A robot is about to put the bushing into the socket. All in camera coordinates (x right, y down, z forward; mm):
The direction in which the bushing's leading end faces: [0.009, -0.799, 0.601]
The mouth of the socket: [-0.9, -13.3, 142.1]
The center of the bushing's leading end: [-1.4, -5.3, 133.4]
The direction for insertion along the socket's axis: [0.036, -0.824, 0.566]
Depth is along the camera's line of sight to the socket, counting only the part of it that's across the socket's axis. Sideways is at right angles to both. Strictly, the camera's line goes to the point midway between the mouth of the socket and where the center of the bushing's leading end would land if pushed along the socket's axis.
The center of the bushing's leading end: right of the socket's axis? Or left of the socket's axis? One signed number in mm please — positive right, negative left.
-0.1
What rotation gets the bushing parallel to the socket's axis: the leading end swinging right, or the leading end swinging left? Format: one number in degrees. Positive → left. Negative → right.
-1.5
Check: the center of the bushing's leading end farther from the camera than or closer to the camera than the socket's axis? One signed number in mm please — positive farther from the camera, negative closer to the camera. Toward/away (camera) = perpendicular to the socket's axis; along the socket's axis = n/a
-2.6
